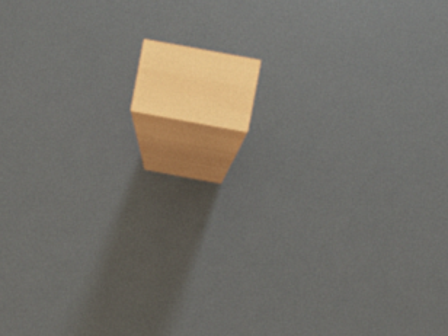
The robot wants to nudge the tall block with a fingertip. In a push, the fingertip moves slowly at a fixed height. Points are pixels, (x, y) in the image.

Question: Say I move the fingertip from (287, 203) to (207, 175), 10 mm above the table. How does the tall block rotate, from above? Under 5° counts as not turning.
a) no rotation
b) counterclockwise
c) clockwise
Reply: c
